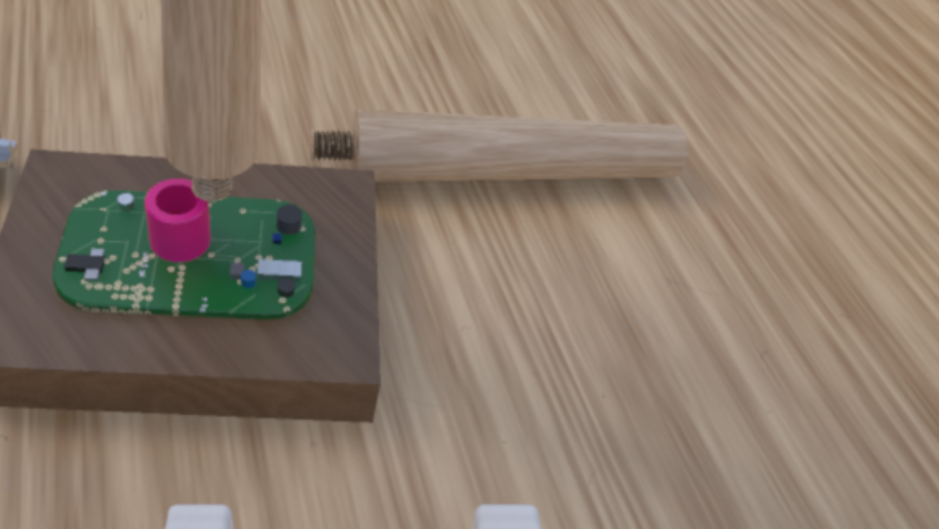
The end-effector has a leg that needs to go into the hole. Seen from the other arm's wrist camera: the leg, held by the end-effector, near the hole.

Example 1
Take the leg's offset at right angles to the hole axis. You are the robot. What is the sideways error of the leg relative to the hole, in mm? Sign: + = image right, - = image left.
+9 mm
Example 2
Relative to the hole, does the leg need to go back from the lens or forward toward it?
Forward toward the lens, 2 mm.
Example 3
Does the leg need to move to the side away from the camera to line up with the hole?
No
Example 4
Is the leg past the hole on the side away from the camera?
Yes
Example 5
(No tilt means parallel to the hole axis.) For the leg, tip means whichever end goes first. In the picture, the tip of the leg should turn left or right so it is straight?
right
